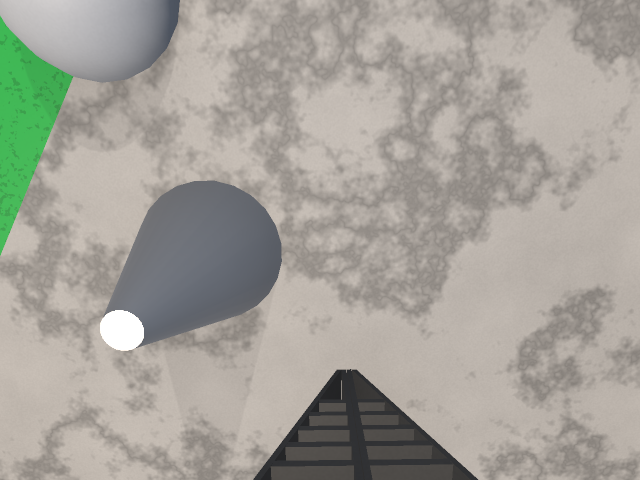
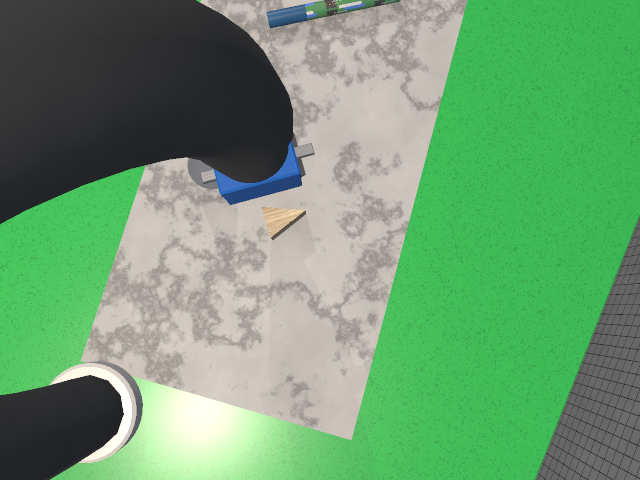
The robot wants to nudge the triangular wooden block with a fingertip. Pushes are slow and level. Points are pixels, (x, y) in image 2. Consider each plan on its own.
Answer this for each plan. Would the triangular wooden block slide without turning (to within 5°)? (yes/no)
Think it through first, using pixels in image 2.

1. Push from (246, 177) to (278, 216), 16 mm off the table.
Center of mass: (280, 220)
The line of the push goes through the center of mass.
The fingertip meets that side 43° from head-on, so it slides along it, and the force ends up right of the center of mass.
That turns it counterclockwise.
Answer: no

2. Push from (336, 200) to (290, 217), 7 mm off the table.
Center of mass: (280, 220)
The line of the push goes through the center of mass.
That leaves almost no lever to turn it.
Answer: yes

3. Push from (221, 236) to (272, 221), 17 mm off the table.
Center of mass: (280, 220)
The line of the push goes through the center of mass.
That leaves almost no lever to turn it.
Answer: yes
